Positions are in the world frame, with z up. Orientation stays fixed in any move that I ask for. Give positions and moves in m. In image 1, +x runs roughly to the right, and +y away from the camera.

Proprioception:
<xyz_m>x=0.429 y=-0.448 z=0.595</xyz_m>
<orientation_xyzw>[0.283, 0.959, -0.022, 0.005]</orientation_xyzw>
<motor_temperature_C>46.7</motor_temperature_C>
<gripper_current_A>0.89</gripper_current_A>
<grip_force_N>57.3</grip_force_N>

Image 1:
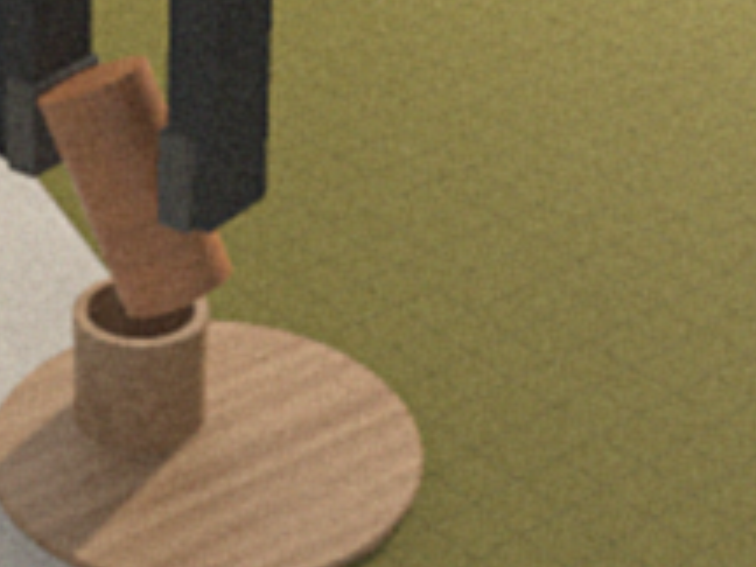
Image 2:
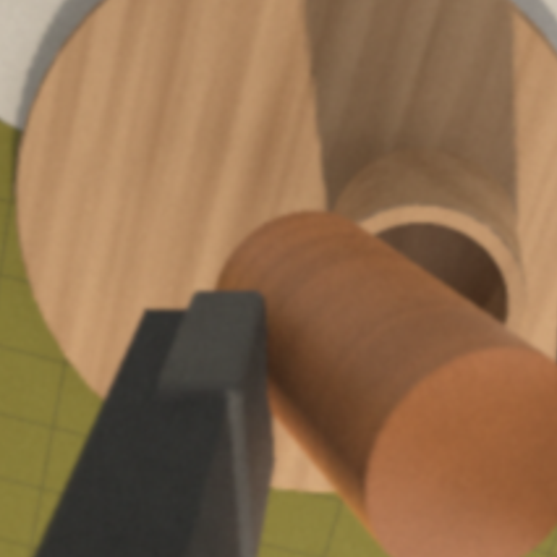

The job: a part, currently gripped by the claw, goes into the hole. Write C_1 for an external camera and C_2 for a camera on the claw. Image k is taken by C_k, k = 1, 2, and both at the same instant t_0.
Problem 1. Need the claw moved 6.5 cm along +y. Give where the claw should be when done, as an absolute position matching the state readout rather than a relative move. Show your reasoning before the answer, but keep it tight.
Now at x=0.429 y=-0.448 z=0.595
Move by x=0.000 y=0.065 z=0.000
x: 0.429 + 0.000 = 0.429
y: -0.448 + 0.065 = -0.383
z: 0.595 + 0.000 = 0.595
=> x=0.429 y=-0.383 z=0.595
